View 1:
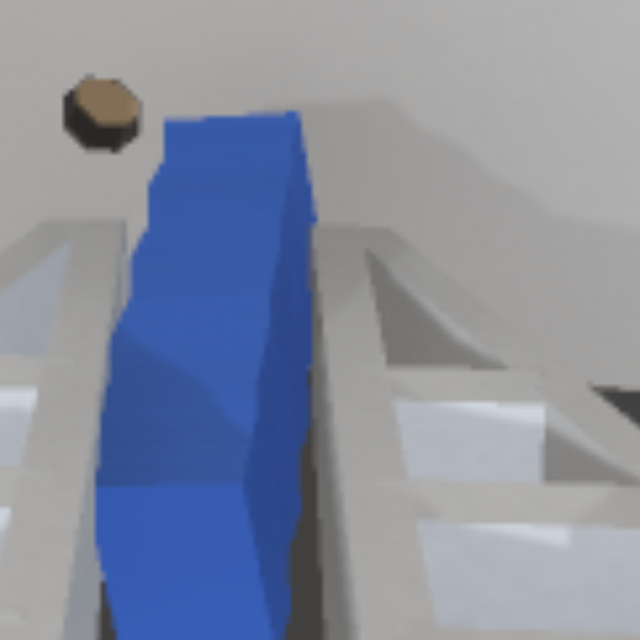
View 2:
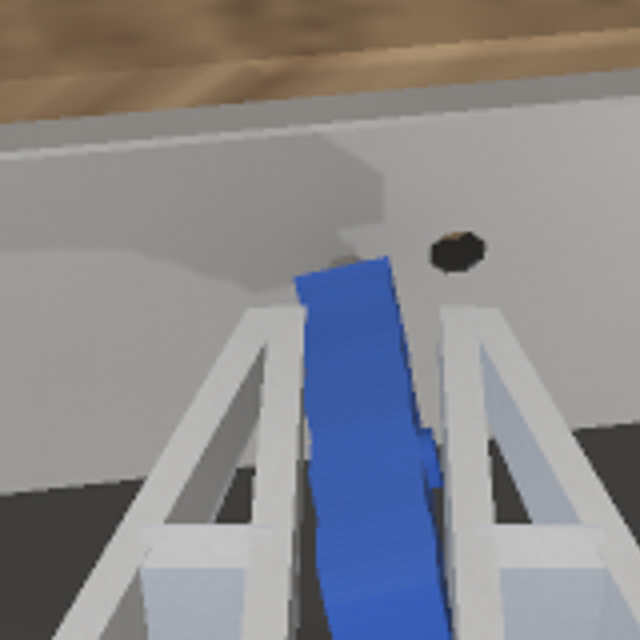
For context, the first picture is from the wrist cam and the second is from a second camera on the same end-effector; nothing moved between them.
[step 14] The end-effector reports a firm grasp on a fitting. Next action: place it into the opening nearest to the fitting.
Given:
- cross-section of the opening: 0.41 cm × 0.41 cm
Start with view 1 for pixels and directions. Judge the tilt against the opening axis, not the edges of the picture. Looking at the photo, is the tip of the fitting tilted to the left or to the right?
To the left.
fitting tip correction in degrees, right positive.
3.1
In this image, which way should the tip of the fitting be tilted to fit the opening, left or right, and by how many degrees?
Right, 3.1 degrees
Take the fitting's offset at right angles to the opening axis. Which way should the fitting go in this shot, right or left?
It should go left.
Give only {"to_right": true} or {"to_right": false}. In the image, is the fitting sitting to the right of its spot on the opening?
{"to_right": true}
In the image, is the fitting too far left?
No
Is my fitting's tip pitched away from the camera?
No.
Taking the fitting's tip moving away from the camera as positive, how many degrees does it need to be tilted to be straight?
7.8°
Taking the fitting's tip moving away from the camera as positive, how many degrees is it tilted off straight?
-7.8°
